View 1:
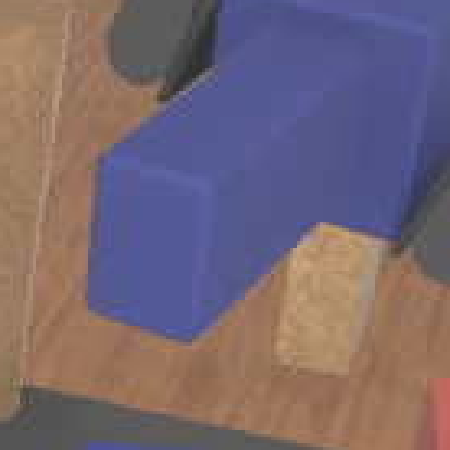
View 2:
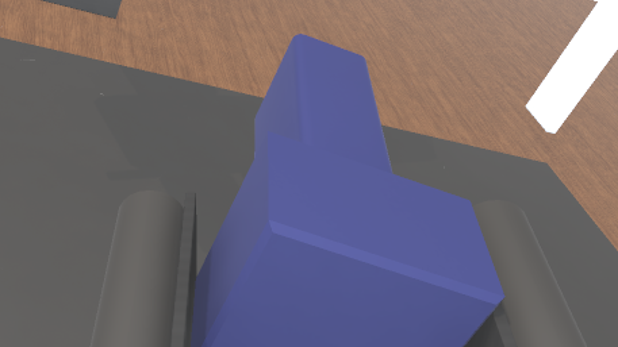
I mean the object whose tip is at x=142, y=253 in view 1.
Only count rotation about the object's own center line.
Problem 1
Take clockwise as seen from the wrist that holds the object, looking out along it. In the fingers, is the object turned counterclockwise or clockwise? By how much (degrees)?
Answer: Clockwise, 20 deg

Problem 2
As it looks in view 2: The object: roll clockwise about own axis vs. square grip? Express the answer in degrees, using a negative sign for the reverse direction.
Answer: 20

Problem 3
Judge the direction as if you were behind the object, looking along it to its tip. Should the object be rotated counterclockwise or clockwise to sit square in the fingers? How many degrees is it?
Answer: Counterclockwise, 20 deg

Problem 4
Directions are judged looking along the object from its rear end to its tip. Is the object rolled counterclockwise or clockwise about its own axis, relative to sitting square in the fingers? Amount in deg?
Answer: Clockwise, 20 deg
